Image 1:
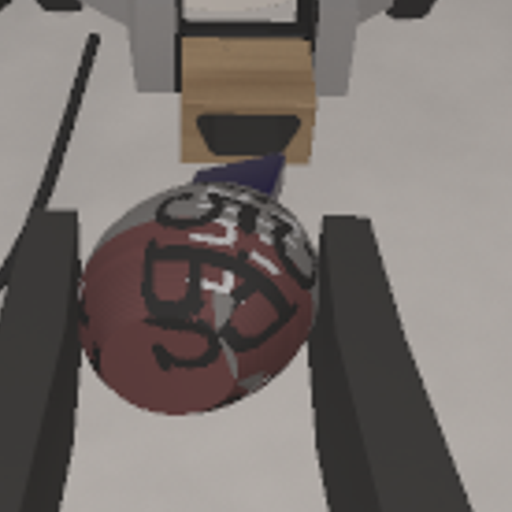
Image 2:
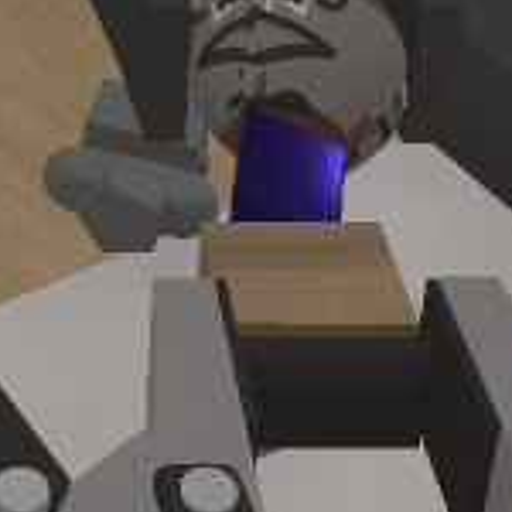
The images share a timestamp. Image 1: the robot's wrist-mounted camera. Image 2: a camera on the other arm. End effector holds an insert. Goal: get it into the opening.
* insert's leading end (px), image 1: (245, 178)
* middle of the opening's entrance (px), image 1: (247, 135)
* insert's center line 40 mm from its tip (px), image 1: (181, 333)
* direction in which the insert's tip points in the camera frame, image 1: [0.23, -0.54, 0.81]
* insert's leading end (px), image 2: (275, 235)
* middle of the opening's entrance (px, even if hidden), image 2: (284, 261)
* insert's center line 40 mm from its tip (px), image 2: (299, 24)
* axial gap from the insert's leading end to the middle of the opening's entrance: 0.0075 m
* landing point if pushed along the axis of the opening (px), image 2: (287, 276)
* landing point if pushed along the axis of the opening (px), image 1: (244, 146)
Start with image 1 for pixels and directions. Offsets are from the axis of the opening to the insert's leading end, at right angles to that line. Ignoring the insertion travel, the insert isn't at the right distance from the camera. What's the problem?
It's too far from the camera.
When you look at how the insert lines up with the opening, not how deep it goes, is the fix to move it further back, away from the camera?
No
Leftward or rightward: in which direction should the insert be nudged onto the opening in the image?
Rightward
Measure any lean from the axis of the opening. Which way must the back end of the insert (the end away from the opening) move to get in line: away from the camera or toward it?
Away from the camera
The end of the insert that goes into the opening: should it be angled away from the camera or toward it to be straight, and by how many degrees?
Toward the camera, 13°
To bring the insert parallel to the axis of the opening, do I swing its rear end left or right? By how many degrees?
right, 13°
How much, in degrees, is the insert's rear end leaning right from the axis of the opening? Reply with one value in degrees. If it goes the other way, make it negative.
-13
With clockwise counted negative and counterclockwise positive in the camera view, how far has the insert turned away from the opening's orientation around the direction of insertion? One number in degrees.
+23°
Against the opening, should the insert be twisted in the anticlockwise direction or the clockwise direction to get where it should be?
clockwise
